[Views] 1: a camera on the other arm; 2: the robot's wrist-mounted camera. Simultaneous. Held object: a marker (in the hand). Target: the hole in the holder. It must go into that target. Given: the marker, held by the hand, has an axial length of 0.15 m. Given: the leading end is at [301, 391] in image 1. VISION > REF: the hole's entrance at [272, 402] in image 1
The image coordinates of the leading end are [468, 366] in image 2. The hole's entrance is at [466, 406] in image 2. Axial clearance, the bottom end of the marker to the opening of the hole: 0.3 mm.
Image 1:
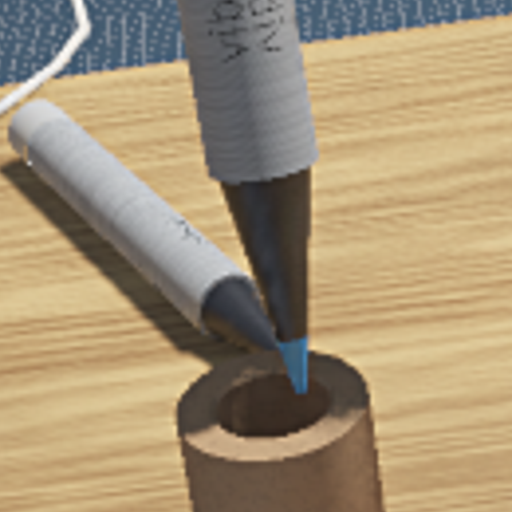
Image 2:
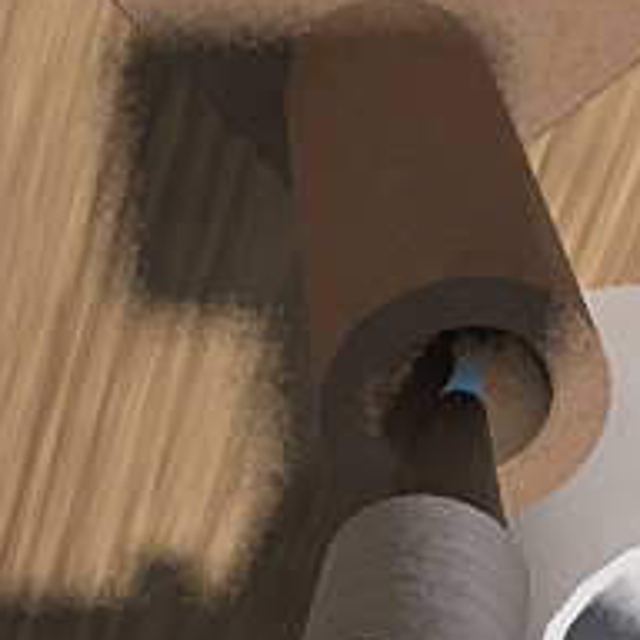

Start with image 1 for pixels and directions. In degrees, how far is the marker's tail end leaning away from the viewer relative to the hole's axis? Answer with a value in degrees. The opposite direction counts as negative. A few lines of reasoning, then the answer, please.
Leading end at [301, 391]
50 mm back along its center line: [245, 63]
If it were straight, that would be at [256, 88]
The difference has a component of 34.9 px away from the viewer
At about 3.04 px/mm, that's 34.9 / 3.04 = 11.5 mm
Its tail end leans asin(11.5 / 50) = 13° that way, so its leading end points toward the viewer
Answer: 13

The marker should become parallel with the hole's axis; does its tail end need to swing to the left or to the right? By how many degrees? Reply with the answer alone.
Right, 1°

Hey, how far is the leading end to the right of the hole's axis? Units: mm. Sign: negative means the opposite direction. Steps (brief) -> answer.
Leading end at [301, 391], hole at [272, 402]
Gap along the axis ≈ 0.3 mm
Pushed straight in, it lands at [302, 393]
Its miss has a component of 31.1 px to the right
Scale that way ≈ 6.78 px/mm
Offset = 31.1 / 6.78 = 4.6 mm
Answer: 4.6

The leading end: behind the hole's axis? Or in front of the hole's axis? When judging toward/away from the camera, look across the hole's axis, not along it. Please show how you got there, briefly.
Image 1: leading end at [301, 391], hole at [272, 402]
Image 2: leading end at [468, 366], hole at [466, 406]
Let g be the gap along the axis, d the offset away from image 1's camera, and s the offset to the right in image 1
s ≈ 4.6 mm
In image 1 it looks 1.0 mm out along the axis: 0.84 g + 0.55 d = 1.0
In image 2 it looks 1.1 mm across the axis (right is positive): -0.88 d + 0.48 s = 1.1
Solving: g = 0.4 mm, d = 1.3 mm
Answer: Behind
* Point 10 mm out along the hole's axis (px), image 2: [480, 464]
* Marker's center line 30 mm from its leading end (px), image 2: [434, 546]
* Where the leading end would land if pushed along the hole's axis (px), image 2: [467, 364]
